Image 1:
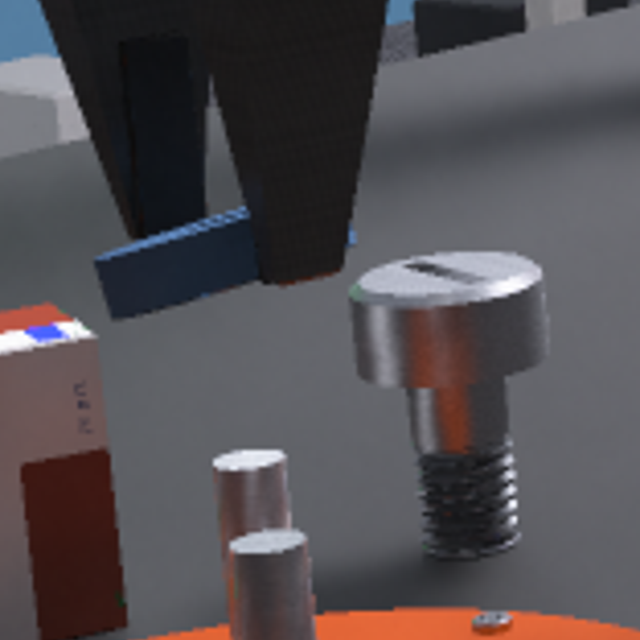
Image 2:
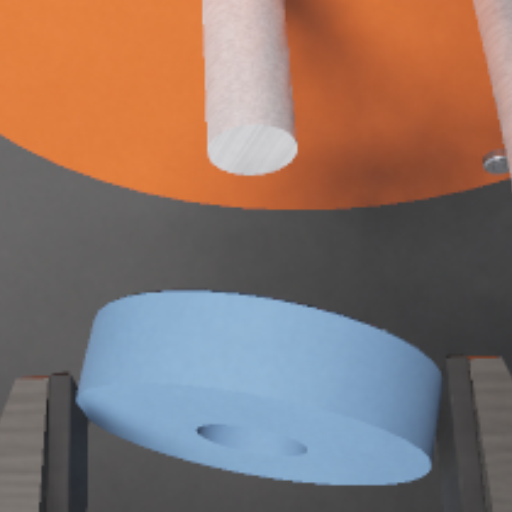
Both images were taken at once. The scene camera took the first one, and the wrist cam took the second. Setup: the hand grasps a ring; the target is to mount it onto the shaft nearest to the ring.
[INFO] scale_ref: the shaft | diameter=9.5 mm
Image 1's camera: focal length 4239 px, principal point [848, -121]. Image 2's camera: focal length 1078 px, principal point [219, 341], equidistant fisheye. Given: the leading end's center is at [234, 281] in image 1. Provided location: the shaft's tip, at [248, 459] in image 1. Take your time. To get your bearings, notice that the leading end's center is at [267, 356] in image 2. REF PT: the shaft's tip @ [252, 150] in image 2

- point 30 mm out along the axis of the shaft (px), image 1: [224, 236]
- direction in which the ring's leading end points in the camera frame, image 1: [0.29, 0.96, 0.00]
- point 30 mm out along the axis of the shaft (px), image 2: [268, 419]
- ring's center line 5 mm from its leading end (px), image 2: [258, 407]
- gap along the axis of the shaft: 24 mm
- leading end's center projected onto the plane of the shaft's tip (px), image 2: [254, 147]
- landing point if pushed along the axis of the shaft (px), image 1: [253, 458]
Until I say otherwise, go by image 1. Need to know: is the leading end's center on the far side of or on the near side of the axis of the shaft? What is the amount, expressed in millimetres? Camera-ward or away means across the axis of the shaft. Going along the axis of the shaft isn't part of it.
0 mm
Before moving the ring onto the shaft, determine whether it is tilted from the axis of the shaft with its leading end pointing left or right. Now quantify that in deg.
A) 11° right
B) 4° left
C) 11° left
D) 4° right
A
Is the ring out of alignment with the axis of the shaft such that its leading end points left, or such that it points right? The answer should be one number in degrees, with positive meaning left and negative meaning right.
-11
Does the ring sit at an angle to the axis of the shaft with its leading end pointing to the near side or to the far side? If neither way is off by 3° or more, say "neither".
near side
